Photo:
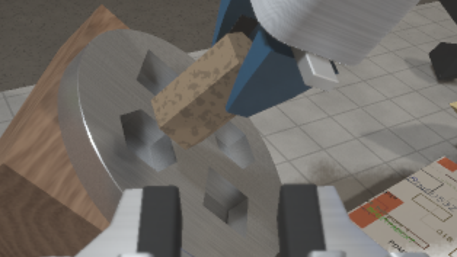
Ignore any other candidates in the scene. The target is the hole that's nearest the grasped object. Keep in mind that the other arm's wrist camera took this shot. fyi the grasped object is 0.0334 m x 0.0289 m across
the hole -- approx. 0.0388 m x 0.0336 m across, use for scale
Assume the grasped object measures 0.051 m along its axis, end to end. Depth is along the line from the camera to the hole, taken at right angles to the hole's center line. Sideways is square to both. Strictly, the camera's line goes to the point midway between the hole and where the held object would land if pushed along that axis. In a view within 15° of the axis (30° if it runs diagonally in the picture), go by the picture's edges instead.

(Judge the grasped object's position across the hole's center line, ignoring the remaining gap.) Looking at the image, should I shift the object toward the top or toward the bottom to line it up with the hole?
Shift it toward the top of the image.
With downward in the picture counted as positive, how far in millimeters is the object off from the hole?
+2 mm
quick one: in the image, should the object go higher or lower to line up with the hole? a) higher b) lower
a
